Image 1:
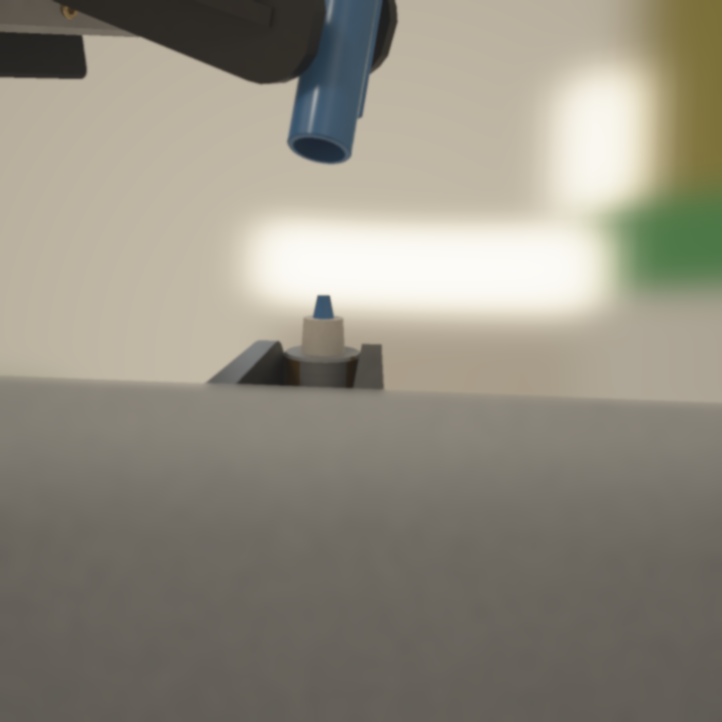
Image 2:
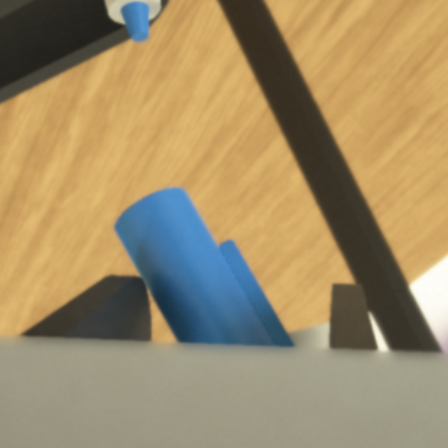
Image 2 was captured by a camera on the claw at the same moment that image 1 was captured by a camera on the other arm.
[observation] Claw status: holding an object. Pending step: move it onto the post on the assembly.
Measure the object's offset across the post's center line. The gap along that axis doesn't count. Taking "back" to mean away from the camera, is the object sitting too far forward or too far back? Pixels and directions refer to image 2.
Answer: too far back
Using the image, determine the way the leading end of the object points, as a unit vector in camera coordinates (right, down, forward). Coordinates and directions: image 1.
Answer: [-0.16, 0.98, -0.07]
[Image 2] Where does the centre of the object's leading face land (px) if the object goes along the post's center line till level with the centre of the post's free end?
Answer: (118, 44)
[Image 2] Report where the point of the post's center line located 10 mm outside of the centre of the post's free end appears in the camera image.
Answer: (151, 94)
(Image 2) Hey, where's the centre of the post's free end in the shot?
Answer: (140, 37)
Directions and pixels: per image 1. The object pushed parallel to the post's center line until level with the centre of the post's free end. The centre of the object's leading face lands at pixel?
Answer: (317, 296)
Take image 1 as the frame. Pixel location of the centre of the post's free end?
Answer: (323, 294)
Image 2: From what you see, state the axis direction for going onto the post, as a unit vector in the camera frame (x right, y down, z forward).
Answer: [-0.20, -0.97, 0.15]
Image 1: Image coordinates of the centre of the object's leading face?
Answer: (319, 150)
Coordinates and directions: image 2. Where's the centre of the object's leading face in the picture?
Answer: (150, 210)
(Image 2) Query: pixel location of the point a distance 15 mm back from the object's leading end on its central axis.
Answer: (196, 291)
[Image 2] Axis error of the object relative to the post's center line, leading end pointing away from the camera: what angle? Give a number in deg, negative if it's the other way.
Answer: 3
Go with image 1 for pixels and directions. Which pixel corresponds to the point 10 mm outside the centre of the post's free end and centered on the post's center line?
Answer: (324, 246)
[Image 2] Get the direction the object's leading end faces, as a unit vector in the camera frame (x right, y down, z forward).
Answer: [-0.50, -0.85, 0.15]
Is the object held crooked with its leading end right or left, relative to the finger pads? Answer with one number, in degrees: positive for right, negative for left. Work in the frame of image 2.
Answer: -33
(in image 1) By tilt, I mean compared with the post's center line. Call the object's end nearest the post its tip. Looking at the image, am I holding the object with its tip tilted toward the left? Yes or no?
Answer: Yes
